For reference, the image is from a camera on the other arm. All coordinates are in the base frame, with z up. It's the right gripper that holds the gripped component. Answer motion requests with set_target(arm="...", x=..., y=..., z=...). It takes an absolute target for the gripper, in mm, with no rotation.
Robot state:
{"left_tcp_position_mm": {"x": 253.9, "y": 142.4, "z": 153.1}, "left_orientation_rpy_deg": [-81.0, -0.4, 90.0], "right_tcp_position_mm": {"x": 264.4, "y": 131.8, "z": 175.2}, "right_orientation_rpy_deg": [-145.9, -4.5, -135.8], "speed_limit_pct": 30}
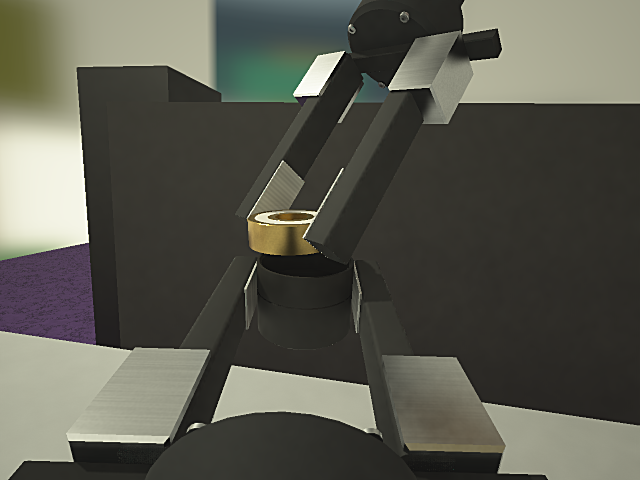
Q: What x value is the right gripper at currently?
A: 264.4
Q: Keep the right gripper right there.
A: set_target(arm="right", x=264.4, y=131.8, z=175.2)
